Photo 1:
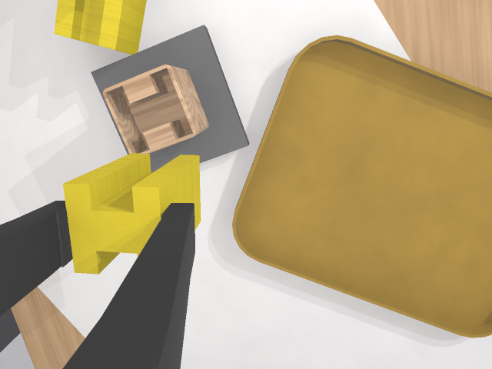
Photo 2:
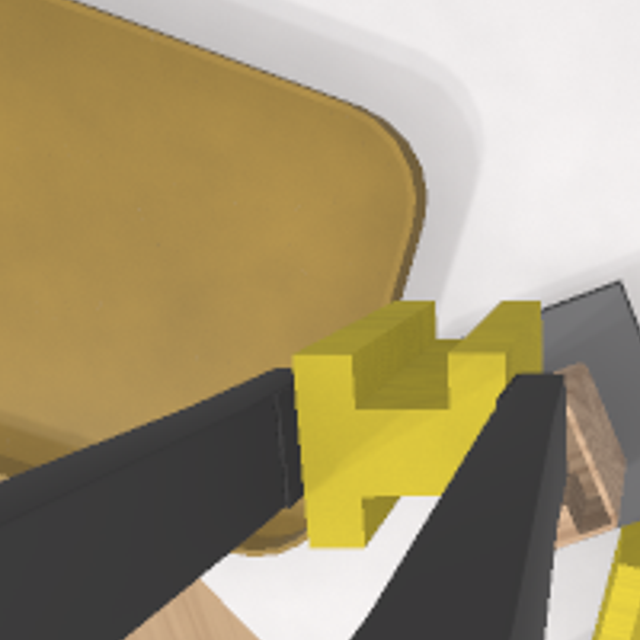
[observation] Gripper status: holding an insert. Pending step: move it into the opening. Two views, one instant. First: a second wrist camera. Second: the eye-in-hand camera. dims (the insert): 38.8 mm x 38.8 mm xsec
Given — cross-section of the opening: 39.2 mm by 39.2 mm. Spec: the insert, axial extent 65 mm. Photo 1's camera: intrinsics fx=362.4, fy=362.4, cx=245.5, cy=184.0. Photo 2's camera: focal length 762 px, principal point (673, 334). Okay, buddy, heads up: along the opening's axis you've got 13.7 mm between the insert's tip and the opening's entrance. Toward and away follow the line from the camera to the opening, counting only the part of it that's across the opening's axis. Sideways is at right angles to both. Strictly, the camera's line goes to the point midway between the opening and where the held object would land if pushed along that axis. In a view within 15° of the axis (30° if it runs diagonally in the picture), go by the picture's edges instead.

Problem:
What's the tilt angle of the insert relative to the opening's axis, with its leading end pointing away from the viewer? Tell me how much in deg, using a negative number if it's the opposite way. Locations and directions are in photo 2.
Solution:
+2.8
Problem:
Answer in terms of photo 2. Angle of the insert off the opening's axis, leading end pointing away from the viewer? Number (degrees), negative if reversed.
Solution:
+2.8
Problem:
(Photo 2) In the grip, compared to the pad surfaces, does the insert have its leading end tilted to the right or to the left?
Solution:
Left
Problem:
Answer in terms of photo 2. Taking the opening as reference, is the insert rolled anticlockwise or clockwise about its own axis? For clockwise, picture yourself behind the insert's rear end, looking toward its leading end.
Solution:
Clockwise
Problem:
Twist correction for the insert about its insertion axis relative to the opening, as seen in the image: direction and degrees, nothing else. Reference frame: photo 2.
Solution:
counterclockwise 21.1°
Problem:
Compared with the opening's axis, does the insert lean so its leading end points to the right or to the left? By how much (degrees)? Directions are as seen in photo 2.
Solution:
2.0 degrees left
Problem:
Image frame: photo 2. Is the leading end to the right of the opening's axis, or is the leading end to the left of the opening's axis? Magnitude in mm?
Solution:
31.7 mm left
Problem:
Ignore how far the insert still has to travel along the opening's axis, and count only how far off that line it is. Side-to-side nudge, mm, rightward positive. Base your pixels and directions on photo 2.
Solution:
31.7 mm
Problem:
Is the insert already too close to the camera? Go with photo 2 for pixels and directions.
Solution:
Yes
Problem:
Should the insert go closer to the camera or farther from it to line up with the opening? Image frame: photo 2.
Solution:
Farther
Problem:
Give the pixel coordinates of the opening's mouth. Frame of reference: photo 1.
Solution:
(149, 113)
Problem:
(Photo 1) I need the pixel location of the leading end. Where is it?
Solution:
(166, 187)
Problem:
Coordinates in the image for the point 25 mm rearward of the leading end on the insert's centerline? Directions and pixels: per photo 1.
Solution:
(150, 201)
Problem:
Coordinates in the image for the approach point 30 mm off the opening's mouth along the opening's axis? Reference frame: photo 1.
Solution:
(130, 116)
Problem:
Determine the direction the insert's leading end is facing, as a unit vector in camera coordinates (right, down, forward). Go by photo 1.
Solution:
[0.11, -0.27, 0.96]
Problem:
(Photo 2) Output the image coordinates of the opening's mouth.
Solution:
(528, 489)
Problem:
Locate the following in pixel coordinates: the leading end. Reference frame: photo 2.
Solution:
(471, 370)
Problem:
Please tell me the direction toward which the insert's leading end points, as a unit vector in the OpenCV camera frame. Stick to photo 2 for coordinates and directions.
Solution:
[-0.07, -0.20, 0.98]
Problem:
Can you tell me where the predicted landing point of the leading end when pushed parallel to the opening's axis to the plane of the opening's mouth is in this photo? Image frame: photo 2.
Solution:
(483, 358)
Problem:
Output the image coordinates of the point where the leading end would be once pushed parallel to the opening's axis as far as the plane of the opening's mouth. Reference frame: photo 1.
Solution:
(172, 181)
